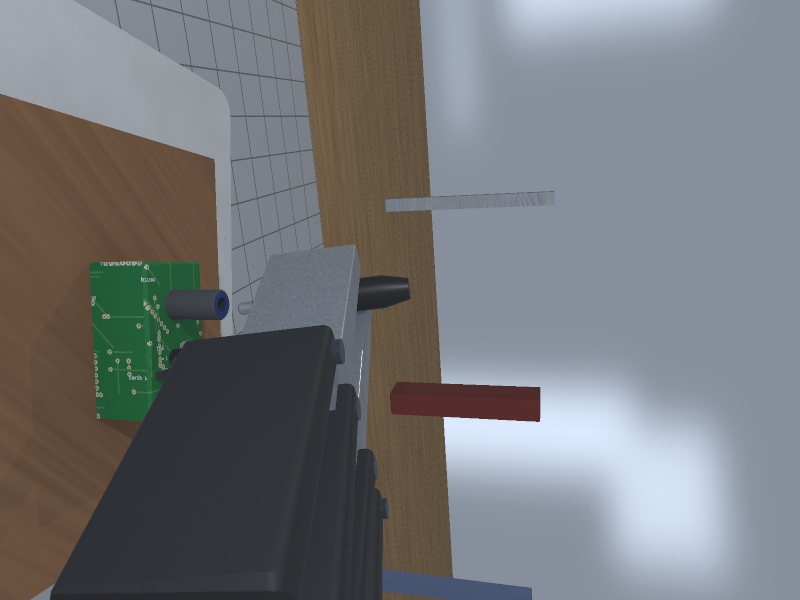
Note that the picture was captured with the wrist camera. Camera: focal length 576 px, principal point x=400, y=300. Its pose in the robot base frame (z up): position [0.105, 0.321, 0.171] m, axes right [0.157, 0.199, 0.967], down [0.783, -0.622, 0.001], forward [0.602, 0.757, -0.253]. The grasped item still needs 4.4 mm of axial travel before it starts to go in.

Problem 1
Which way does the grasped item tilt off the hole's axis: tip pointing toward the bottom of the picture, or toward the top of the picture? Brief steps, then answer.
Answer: Tip at x=239, y=309
30 mm back along its center line: x=346, y=296
If it were straight, that would be at x=342, y=309
The difference has a component of 13.7 px toward the top of the picture
At about 3.75 px/mm, that's 13.7 / 3.75 = 3.7 mm
Its tail end leans asin(3.7 / 30) = 7° that way, so its tip points toward the bottom of the picture
Final answer: Down
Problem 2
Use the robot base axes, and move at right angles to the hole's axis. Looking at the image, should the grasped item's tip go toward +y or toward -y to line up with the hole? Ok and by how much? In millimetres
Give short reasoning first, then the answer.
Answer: Move toward the bottom of the picture ≈ -1.2 mm, along [0.77, -0.63, 0.00]
Move further from the camera ≈ -1.8 mm, along [0.63, 0.77, 0.00]
y: -1.2 × -0.63 + -1.8 × 0.77 = -0.6 mm
Final answer: -y, 0.6 mm
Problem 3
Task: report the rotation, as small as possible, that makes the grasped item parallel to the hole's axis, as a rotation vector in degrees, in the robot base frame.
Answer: [12, 0, 0]
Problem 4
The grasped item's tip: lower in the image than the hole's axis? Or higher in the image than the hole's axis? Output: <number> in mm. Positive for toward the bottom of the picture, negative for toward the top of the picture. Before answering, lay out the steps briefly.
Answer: Tip at x=239, y=309, hole at x=221, y=304
Gap along the axis ≈ 4.4 mm
Pushed straight in, it lands at x=225, y=309
Its miss has a component of 4.3 px toward the bottom of the picture
Scale that way ≈ 3.63 px/mm
Offset = 4.3 / 3.63 = 1.2 mm
Final answer: 1.2
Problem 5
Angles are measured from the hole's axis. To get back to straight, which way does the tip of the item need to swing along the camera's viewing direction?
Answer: Away from the camera
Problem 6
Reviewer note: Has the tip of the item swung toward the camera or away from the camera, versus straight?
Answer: The tip has swung 9° toward the camera.
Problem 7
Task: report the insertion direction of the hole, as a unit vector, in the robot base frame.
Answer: [0.00, 0.00, -1.00]
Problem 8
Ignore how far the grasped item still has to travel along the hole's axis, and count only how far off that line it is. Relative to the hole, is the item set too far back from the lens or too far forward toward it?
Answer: Too far back from the lens, 1.8 mm.
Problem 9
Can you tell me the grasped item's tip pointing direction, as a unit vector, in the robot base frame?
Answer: [-0.01, -0.20, -0.98]
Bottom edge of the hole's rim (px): x=221, y=311
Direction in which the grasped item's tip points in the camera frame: [-0.99, 0.12, 0.09]
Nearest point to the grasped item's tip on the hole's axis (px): x=236, y=304
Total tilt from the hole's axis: 12 degrees
